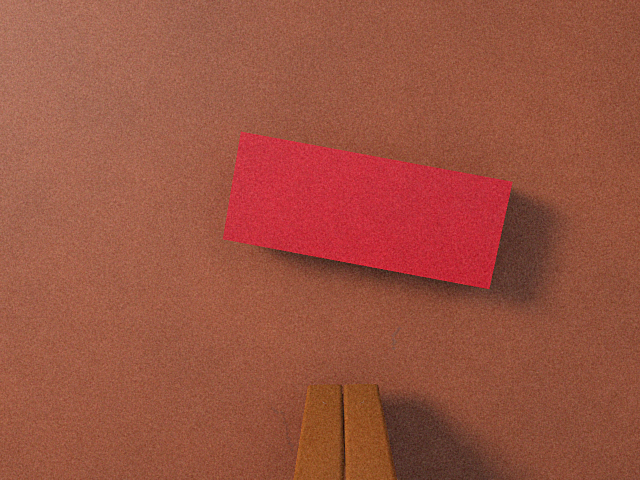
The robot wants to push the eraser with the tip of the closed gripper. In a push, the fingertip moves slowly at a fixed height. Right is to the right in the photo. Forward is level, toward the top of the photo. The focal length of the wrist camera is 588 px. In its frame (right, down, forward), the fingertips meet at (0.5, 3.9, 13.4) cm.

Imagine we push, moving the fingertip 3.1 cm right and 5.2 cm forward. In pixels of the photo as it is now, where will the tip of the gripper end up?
(487, 184)

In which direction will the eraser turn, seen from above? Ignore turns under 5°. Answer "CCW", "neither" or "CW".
CCW

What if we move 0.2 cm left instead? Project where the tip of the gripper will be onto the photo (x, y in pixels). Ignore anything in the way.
(335, 412)
